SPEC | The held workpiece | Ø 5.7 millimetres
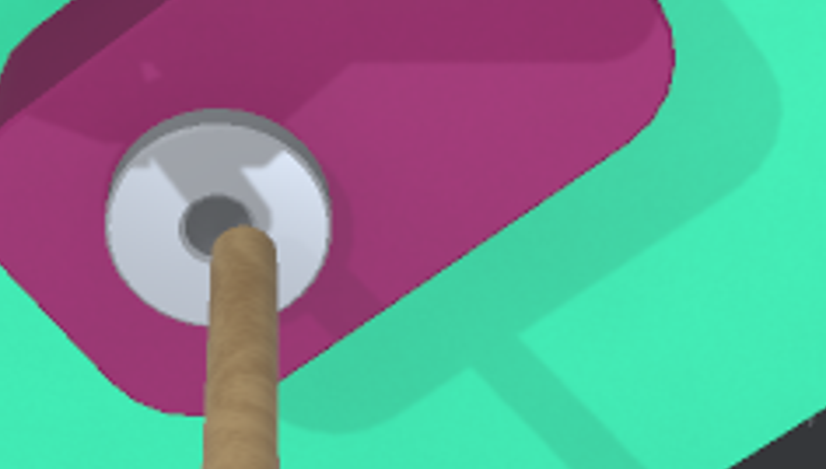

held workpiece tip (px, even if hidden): (244, 251)
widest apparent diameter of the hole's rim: 67 px
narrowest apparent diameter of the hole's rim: 60 px
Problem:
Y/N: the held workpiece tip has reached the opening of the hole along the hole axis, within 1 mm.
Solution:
no
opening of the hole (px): (218, 230)
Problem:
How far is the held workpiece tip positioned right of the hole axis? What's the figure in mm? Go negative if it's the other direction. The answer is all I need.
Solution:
2.3
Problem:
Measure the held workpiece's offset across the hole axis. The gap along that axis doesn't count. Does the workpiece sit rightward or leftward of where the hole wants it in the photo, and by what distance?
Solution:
Rightward, 2.3 mm
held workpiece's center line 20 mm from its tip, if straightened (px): (241, 366)
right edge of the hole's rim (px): (251, 231)
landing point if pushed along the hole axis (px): (244, 229)
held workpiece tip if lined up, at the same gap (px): (217, 252)
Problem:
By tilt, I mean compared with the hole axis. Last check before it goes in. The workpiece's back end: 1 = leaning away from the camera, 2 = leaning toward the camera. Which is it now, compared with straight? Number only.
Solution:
1
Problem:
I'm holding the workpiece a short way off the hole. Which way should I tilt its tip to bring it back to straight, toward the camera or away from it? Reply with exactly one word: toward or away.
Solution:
away
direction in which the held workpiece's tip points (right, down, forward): [0.00, -0.48, 0.88]
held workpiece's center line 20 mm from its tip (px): (242, 378)
